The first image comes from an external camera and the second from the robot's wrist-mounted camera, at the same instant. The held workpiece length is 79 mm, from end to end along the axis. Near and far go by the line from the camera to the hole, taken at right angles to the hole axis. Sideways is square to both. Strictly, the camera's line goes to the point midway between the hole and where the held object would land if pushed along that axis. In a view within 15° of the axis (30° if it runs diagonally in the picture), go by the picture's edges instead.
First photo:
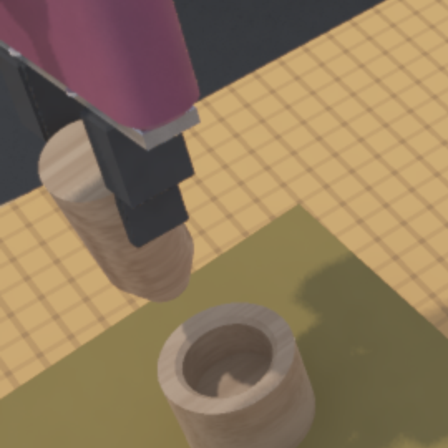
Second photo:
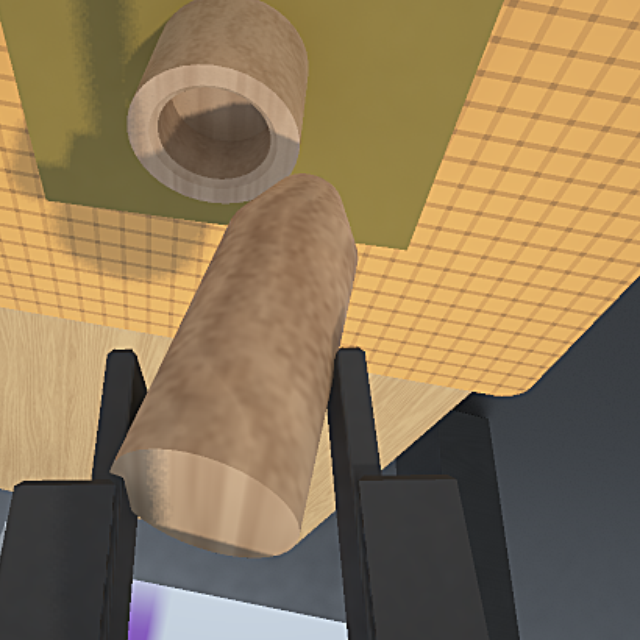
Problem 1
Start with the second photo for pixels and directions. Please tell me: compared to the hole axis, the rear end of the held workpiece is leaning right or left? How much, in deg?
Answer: Left, 9.2°

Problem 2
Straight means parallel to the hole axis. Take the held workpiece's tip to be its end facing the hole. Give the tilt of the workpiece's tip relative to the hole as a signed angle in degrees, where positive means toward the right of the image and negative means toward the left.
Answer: +9.2°

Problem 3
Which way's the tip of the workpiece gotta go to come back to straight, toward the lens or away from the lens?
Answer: Toward

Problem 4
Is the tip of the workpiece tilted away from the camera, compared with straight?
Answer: Yes

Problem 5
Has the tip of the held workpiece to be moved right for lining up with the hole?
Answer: No
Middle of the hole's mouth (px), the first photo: [226, 356]
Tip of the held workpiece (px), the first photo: [164, 279]
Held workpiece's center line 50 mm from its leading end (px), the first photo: [119, 207]
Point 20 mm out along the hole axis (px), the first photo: [212, 322]
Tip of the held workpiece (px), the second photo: [306, 203]
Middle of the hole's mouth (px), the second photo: [212, 141]
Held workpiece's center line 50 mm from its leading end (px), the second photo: [253, 359]
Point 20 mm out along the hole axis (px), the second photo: [199, 190]
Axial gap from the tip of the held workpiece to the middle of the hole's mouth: 21 mm
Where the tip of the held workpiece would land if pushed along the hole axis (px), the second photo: [311, 149]
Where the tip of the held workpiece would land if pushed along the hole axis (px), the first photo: [180, 316]
